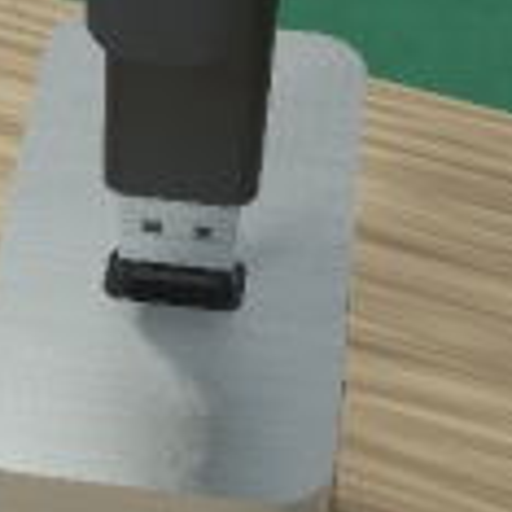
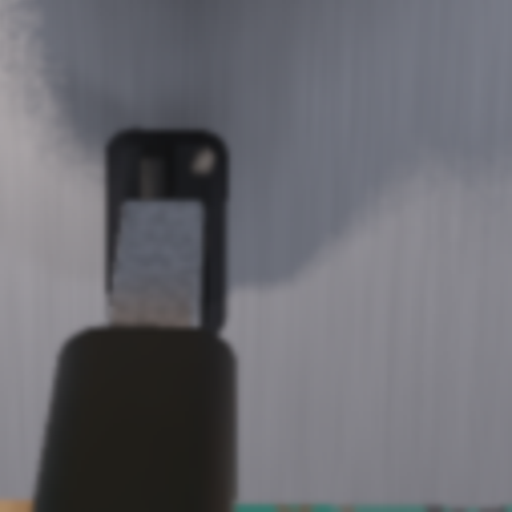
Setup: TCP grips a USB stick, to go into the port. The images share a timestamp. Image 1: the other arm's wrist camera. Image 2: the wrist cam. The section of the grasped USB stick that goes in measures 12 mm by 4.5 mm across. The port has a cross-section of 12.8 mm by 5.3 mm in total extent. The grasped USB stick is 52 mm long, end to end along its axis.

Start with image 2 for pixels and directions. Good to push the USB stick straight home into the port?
Yes. It's lined up and straight, so push it straight in.

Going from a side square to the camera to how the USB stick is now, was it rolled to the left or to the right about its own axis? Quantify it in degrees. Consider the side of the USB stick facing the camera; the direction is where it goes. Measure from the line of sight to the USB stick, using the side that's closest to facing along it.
5° left

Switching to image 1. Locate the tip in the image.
[178, 250]

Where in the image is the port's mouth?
[175, 279]

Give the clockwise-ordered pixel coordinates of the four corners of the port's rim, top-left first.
[119, 254], [237, 267], [232, 305], [112, 290]

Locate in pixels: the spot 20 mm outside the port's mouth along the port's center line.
[183, 147]

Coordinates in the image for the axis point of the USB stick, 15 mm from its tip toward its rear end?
[184, 150]

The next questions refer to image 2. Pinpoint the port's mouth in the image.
[166, 236]

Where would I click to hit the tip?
[163, 288]

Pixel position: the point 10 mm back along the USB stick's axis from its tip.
[150, 417]

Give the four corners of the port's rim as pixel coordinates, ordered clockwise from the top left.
[122, 143], [211, 145], [209, 326], [123, 324]

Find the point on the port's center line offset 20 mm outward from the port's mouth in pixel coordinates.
[138, 496]

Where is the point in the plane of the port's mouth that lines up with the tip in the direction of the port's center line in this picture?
[169, 234]

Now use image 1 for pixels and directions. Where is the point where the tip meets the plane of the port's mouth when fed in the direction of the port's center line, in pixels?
[176, 280]
